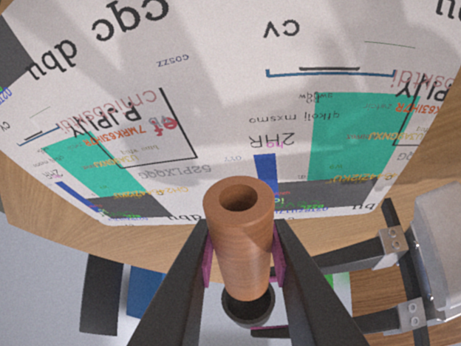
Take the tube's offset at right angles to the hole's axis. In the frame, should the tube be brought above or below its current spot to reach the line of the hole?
Below
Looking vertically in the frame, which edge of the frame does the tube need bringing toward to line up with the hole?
The bottom edge
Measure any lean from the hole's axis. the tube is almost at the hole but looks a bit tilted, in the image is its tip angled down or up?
its tip is angled down.
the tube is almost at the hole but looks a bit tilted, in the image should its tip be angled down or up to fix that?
its tip should be angled up.
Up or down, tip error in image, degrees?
Down 10°
